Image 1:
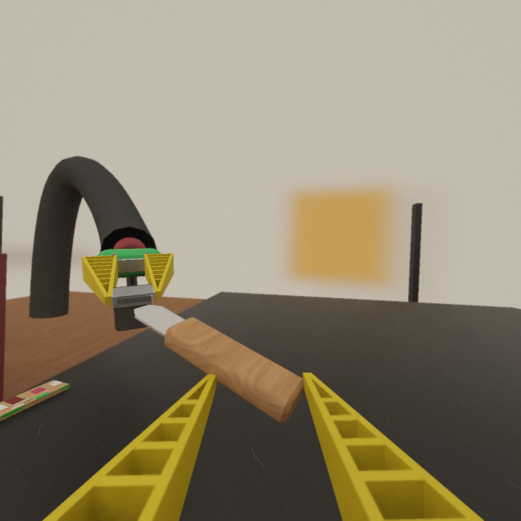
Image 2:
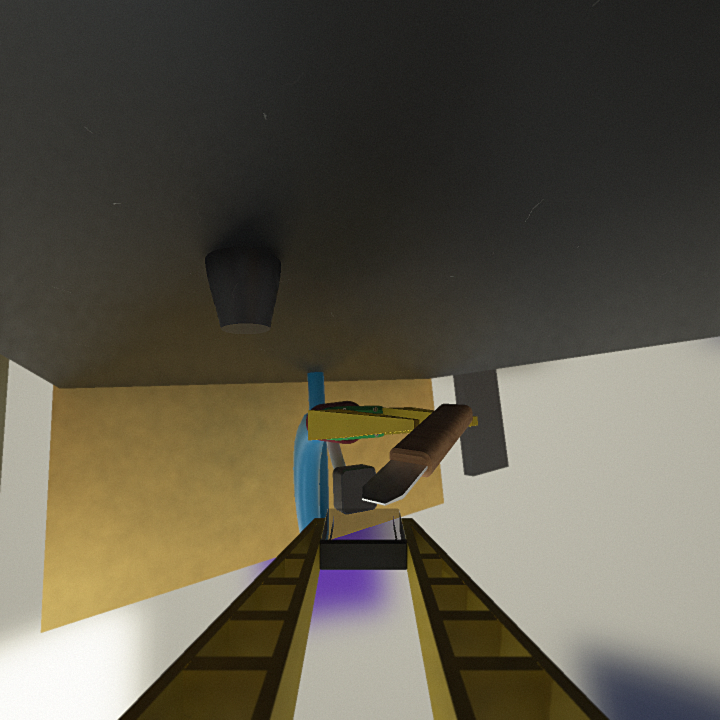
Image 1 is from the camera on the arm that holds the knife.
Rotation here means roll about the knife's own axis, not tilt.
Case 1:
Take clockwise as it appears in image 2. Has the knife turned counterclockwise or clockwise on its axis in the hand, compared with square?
Counterclockwise
